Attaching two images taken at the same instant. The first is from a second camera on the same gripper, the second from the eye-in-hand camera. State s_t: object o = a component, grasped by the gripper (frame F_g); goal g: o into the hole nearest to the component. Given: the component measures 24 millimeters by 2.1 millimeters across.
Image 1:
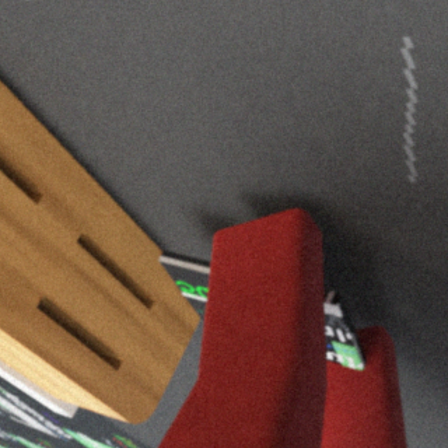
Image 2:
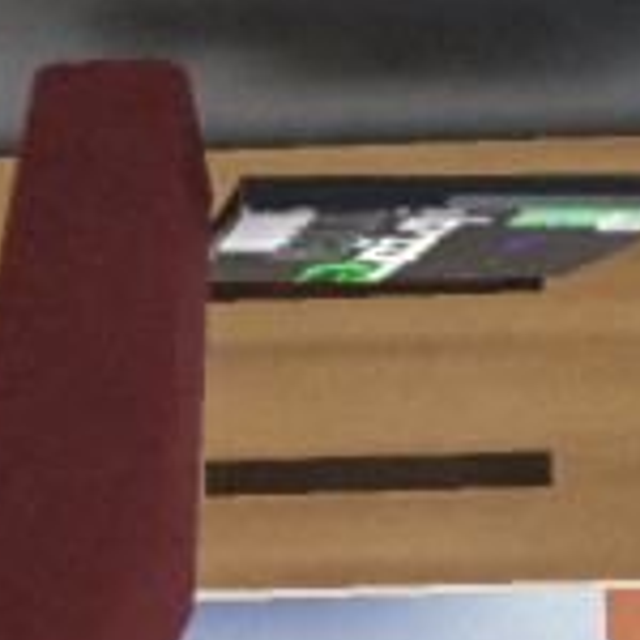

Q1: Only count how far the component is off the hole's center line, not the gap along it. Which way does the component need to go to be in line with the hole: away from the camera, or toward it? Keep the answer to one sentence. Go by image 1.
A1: It needs to go toward the camera.
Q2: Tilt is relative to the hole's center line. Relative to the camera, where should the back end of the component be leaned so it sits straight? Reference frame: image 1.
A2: Toward the camera
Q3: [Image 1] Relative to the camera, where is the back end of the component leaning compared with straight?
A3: Away from the camera
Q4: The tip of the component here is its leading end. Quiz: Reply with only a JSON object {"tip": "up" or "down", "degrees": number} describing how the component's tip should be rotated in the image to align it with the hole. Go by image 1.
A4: {"tip": "down", "degrees": 4}
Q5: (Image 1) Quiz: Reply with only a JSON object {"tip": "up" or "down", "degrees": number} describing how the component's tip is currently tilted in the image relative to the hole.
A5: {"tip": "up", "degrees": 4}
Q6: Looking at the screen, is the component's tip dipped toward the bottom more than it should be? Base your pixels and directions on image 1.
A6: No
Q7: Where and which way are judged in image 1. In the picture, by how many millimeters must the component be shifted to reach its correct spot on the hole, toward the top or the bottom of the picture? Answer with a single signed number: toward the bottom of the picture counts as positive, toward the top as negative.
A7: -0.9 mm
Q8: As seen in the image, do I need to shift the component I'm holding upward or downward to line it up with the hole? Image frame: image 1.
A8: upward
